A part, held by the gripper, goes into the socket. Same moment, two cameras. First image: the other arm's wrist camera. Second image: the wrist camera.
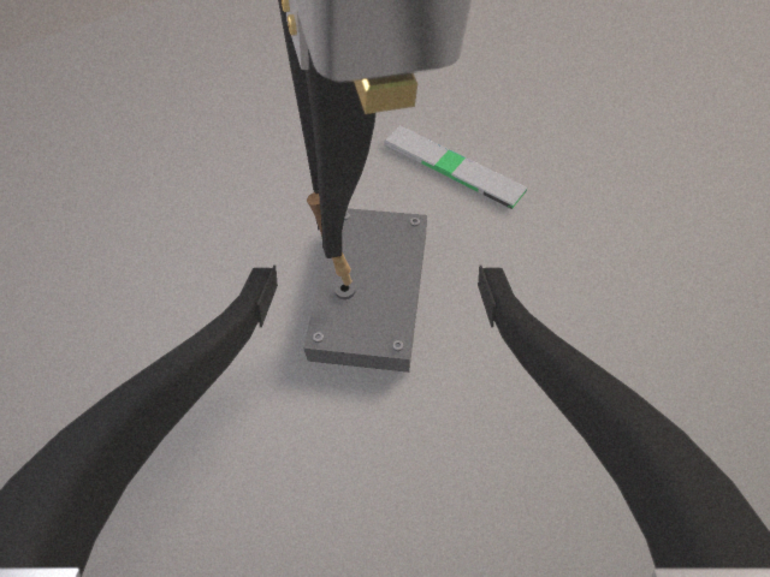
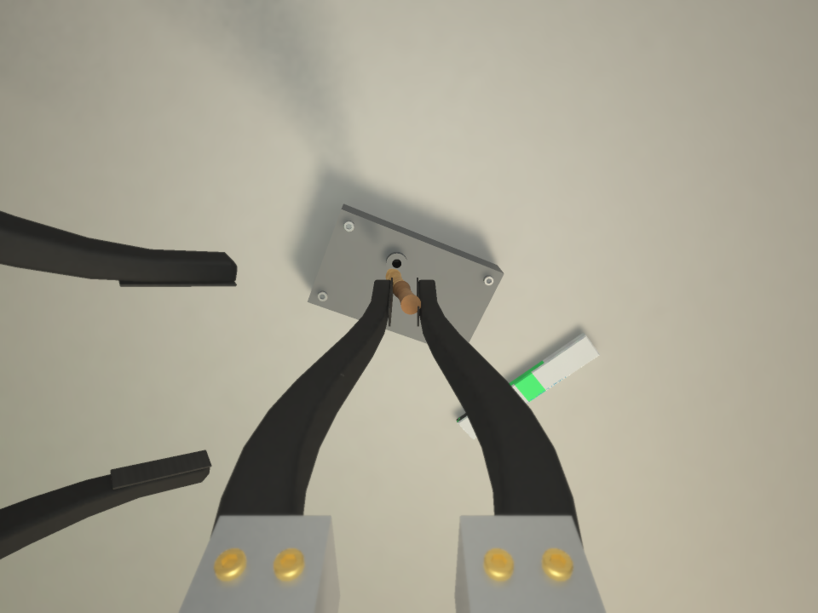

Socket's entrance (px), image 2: x=396, y=263
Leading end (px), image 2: x=391, y=272
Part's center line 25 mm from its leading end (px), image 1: x=333, y=245
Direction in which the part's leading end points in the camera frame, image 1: [0.18, 0.58, 0.80]
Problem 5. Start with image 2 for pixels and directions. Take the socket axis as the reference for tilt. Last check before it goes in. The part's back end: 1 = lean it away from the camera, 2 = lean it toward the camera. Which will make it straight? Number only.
1
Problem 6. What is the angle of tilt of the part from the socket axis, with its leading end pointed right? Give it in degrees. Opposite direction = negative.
-6
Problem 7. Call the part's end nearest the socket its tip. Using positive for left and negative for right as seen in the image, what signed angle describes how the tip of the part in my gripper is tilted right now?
6°
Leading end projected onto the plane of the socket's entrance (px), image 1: x=349, y=292
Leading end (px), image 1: x=347, y=282
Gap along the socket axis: 8.3 mm
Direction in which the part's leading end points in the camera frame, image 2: [-0.16, -0.24, 0.96]
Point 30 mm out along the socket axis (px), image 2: x=399, y=287
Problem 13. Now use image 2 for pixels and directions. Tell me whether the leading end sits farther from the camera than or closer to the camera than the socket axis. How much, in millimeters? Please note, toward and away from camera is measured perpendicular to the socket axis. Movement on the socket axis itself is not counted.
1.2 mm farther
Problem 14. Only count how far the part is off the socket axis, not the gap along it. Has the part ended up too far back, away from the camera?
Yes
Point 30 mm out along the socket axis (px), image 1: x=338, y=248
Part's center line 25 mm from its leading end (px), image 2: x=399, y=285
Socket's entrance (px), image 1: x=344, y=287
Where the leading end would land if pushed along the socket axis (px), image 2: x=390, y=266
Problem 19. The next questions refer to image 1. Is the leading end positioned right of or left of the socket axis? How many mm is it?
1.6 mm right
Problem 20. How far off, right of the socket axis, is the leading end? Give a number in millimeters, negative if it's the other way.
+1.6
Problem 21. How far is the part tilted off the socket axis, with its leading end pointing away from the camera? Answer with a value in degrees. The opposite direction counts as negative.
-5
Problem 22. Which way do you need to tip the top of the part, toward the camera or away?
toward
